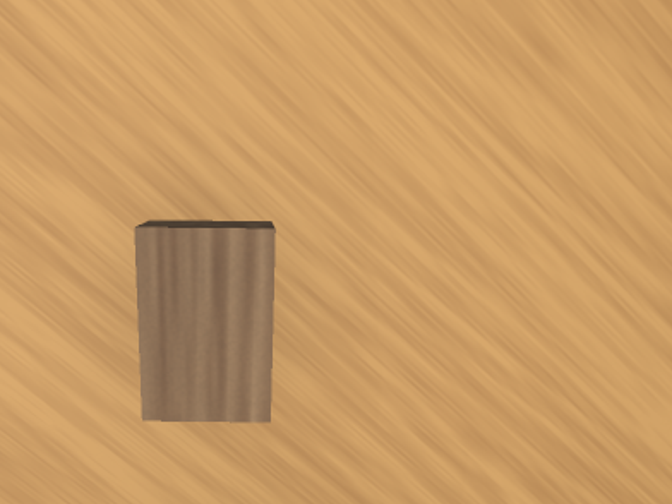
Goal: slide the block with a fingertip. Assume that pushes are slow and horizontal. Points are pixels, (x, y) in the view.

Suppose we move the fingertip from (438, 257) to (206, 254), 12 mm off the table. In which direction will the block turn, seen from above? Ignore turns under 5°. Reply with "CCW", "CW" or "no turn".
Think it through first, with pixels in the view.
In the view, it goes mostly left.
The center of mass is at (208, 318).
The push's line passes above the center of mass.
Pushing left, above the center of mass, turns it counterclockwise.
Answer: CCW
